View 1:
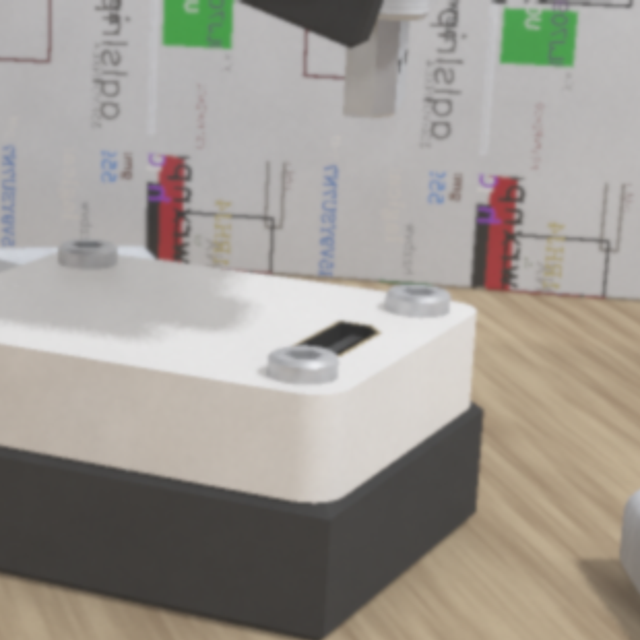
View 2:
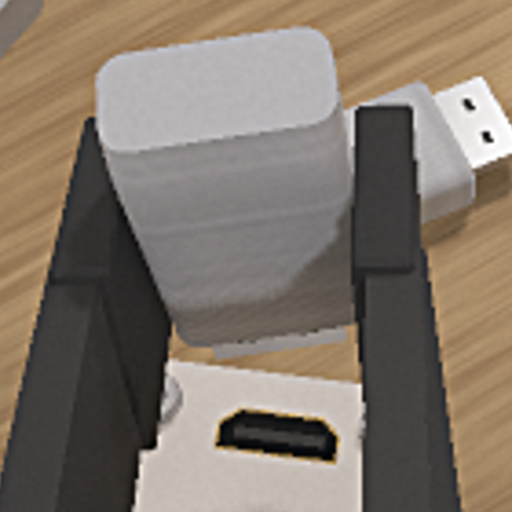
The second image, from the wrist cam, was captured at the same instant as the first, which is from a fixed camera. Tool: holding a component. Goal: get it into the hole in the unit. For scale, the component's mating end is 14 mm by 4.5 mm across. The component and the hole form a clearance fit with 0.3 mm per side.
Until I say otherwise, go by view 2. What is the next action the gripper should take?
Roll the component 16 degrees clockwise, as seen from its upper end. Shift the component 3.5 mm left and 2.4 mm toward the camera. Then push it straight in.
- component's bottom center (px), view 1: (375, 106)
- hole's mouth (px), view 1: (335, 340)
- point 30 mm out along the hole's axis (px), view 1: (351, 29)
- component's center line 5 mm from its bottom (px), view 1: (378, 52)
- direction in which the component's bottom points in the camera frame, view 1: [-0.02, 0.95, 0.33]
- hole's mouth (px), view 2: (278, 434)
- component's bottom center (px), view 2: (279, 331)
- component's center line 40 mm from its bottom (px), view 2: (227, 137)
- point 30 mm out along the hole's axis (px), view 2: (245, 336)
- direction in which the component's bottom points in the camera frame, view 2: [0.01, 0.42, 0.91]
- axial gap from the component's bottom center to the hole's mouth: 23.4 mm
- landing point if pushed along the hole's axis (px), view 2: (300, 408)
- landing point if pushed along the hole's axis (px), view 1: (361, 351)
